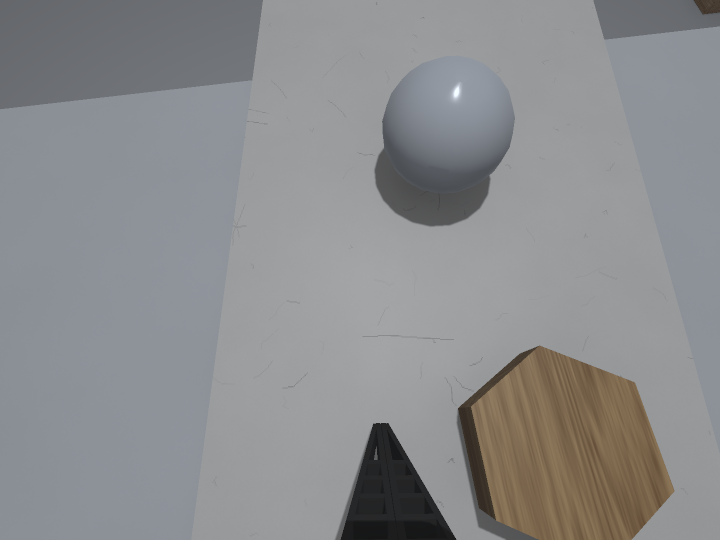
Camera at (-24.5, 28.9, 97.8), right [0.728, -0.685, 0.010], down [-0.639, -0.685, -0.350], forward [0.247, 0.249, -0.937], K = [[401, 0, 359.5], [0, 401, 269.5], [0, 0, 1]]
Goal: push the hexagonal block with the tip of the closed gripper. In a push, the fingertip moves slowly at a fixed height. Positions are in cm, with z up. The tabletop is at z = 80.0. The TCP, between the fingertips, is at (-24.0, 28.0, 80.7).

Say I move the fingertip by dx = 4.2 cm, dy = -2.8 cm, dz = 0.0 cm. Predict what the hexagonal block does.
It slides, and turns clockwise by about 5° (seen from above).

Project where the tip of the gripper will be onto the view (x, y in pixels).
(502, 406)

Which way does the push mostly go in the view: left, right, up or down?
right

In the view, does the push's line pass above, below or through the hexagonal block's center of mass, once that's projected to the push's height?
Above it

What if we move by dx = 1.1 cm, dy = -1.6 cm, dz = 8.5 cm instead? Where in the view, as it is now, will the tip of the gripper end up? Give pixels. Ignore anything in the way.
(502, 460)

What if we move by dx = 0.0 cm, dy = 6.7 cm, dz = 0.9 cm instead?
(270, 305)
